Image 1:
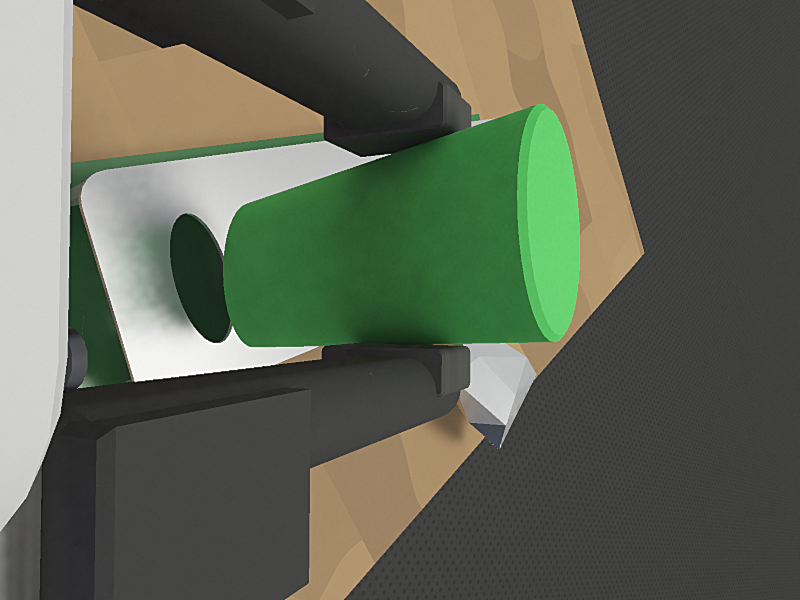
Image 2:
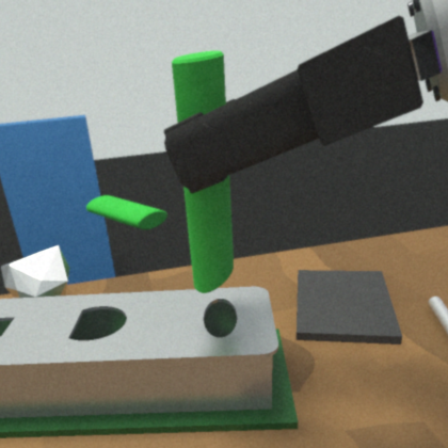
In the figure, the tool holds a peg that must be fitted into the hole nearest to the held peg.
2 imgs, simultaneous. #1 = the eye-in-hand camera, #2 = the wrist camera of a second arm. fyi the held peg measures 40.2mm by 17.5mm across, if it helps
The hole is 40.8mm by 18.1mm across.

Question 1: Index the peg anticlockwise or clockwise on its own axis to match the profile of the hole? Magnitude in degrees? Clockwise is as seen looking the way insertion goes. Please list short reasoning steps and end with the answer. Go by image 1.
Across its leading end, its midline runs from x=248, y=209 to x=251, y=341
Matched to the hole, that would run from x=231, y=210 to x=267, y=338
So it's rolled about 17° clockwise
Final answer: 17° anticlockwise

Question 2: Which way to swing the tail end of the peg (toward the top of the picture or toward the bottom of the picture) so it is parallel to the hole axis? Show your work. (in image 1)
Leading end at x=250, y=275
50 mm back along its center line: x=365, y=254
If it were straight, that would be at x=366, y=261
The difference has a component of 6.4 px toward the top of the picture
At about 4.53 px/mm, that's 6.4 / 4.53 = 1.4 mm
Its tail end leans asin(1.4 / 50) = 2° that way, so its leading end points toward the bottom of the picture
Final answer: down

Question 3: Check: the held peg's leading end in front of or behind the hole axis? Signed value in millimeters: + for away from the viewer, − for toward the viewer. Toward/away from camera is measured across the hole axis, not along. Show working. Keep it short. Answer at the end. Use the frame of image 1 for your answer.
Image 1: leading end at x=250, y=275, hole at x=203, y=279
Image 2: leading end at x=214, y=275, hole at x=220, y=316
Let g be the gap along the axis, d the offset away from image 1's camera, and s the offset downward in image 1
s ≈ 0.6 mm
In image 1 it looks 12.5 mm out along the axis: 0.44 g + 0.9 d = 12.5
In image 2 it looks 21.4 mm out along the axis: 0.86 g + 0.08 d + 0.51 s = 21.4
Solving: g = 24.3 mm, d = 2.0 mm
Final answer: 2.0
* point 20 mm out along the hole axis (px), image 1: x=235, y=275
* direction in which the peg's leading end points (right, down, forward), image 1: [-0.68, 0.06, 0.73]
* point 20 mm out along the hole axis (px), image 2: x=218, y=283
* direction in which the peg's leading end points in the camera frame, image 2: [0.08, 0.84, 0.54]
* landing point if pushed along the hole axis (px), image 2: x=217, y=316
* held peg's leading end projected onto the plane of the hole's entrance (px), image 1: x=209, y=280
